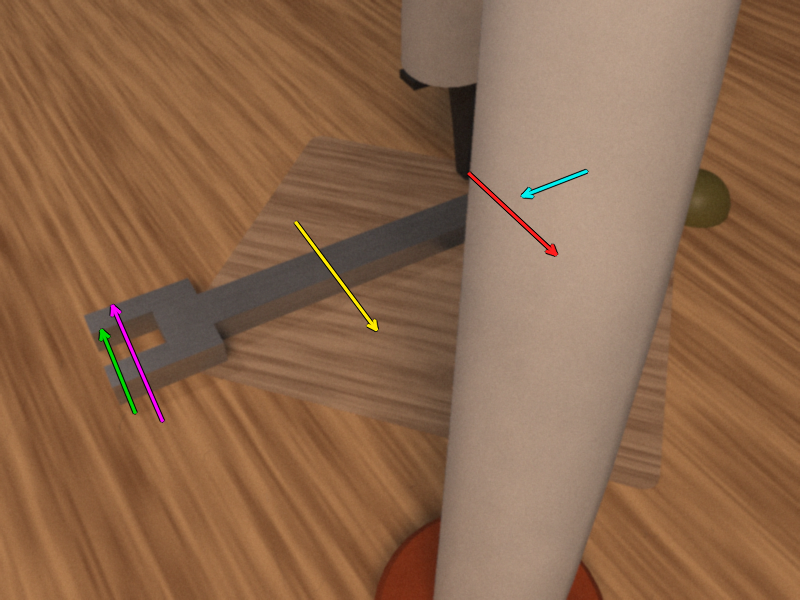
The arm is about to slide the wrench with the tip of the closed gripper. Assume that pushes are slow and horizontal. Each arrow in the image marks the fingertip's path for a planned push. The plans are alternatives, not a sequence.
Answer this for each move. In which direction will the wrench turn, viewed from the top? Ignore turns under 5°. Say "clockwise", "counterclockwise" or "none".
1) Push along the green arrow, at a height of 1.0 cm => clockwise
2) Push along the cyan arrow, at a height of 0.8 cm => none
